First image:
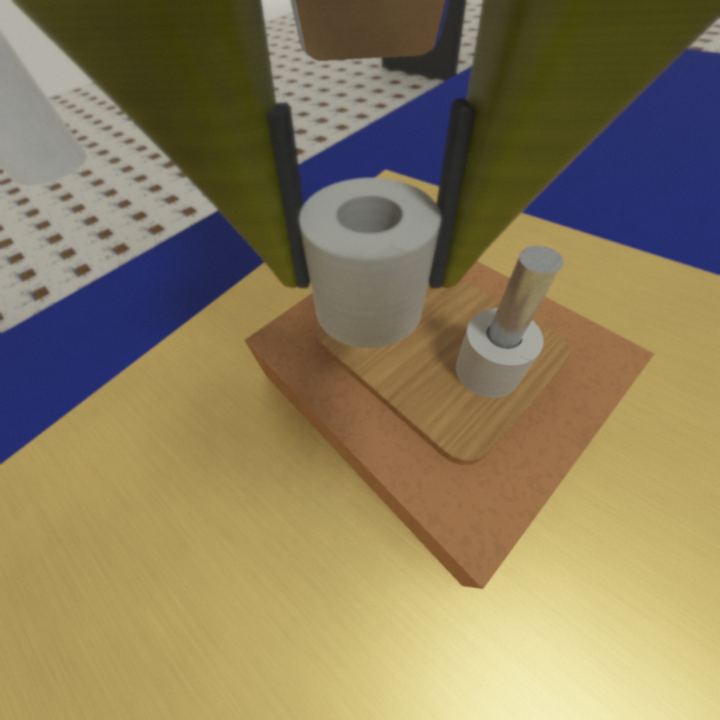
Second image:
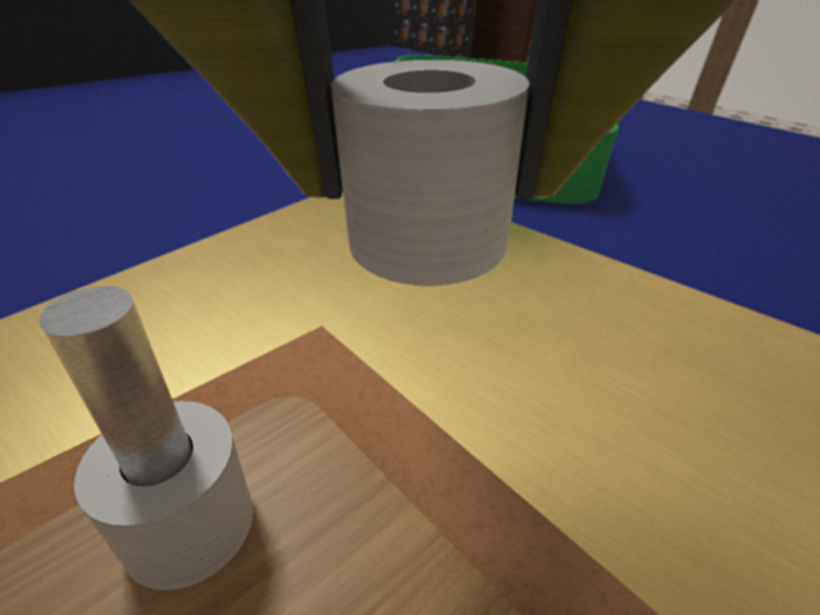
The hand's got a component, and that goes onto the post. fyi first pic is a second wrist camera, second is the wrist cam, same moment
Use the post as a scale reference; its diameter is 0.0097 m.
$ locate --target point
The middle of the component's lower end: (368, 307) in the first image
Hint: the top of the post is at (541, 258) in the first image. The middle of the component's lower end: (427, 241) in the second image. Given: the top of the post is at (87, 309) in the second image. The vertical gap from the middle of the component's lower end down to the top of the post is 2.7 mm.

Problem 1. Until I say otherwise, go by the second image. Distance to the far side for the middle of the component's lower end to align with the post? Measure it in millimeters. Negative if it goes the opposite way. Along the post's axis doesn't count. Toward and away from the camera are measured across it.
-1
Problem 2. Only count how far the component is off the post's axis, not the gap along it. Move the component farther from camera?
No
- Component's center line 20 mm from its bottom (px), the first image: (369, 220)
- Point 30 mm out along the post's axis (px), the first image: (615, 105)
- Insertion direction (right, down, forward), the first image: [0.08, 0.54, 0.84]
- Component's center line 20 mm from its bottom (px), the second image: (429, 90)
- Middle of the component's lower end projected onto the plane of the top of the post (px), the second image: (426, 257)
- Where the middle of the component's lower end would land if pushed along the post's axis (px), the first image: (369, 315)
